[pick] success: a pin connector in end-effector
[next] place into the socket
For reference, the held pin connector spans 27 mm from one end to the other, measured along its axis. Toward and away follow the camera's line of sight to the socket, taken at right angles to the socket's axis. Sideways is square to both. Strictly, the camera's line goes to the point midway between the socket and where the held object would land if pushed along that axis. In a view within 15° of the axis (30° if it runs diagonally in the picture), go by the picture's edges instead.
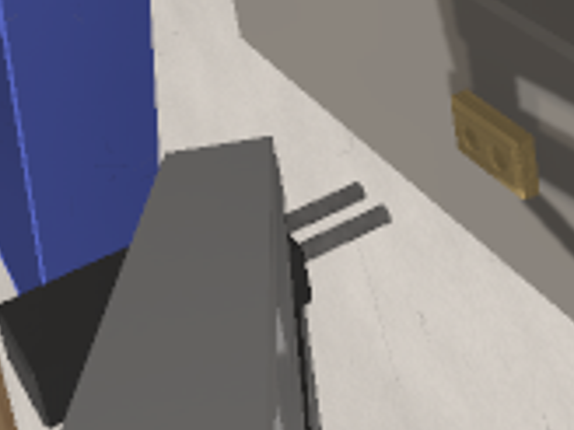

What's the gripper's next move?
It's lined up and straight, so guide it straight in.
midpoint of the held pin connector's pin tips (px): (373, 201)
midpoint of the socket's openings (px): (483, 148)
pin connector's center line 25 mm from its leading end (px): (43, 355)
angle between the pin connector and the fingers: 65°
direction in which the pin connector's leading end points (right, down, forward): [0.88, -0.31, 0.37]
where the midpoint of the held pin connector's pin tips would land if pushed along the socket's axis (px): (484, 149)
